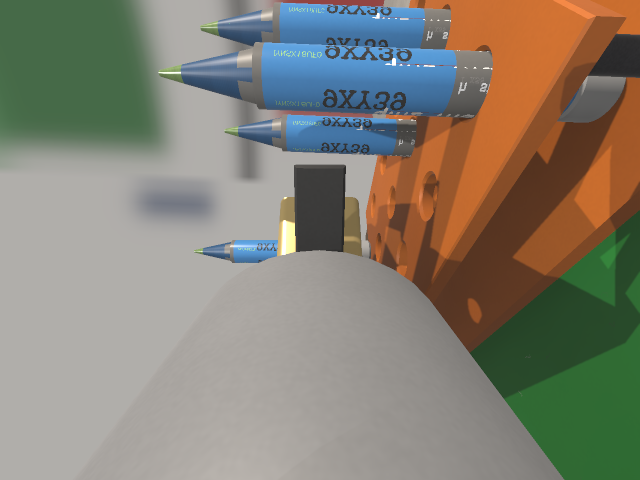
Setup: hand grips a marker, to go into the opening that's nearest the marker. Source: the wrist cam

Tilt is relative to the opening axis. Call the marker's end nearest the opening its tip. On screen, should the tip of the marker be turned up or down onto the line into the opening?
down

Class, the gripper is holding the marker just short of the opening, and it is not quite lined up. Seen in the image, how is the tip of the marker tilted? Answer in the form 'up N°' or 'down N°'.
up 2°

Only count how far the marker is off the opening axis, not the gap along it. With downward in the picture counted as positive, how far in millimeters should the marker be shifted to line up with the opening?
-2.8 mm

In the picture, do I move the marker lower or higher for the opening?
Move it higher in the picture.
